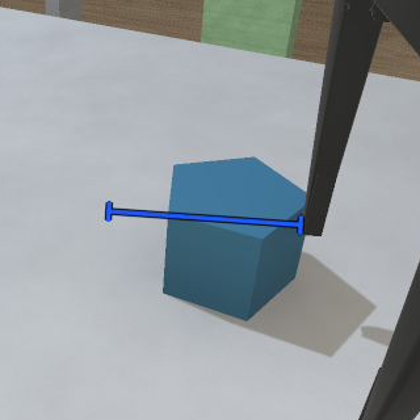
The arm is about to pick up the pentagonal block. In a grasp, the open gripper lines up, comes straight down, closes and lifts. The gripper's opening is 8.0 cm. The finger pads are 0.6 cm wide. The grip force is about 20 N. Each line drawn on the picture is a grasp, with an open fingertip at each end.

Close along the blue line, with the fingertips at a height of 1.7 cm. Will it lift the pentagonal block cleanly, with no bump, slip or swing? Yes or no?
Yes
